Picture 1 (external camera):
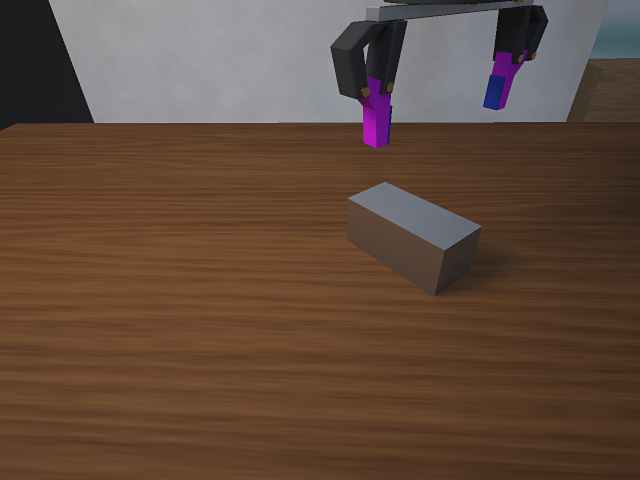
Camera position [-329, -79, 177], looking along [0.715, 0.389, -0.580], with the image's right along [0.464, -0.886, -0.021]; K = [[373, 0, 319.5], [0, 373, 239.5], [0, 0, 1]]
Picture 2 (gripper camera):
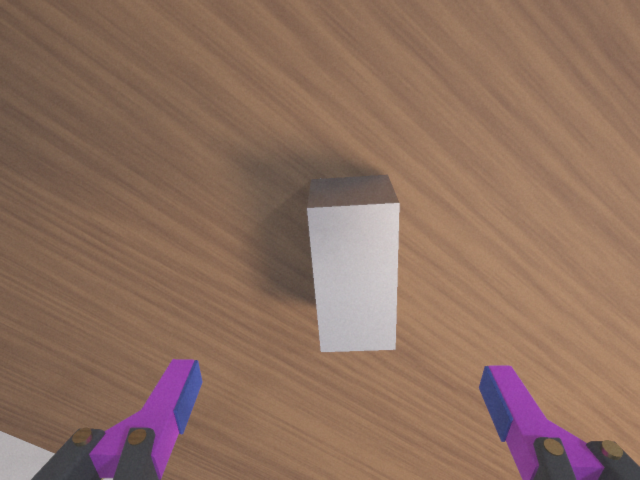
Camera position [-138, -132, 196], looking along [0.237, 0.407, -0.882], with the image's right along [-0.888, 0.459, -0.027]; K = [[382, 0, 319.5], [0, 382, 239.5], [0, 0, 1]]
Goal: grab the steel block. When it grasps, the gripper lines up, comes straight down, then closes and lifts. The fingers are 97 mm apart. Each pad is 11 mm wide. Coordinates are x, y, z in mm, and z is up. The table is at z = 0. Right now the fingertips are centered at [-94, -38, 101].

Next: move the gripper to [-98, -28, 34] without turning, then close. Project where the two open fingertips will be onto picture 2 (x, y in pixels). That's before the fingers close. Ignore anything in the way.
[256, 280] and [447, 282]

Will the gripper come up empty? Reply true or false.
false
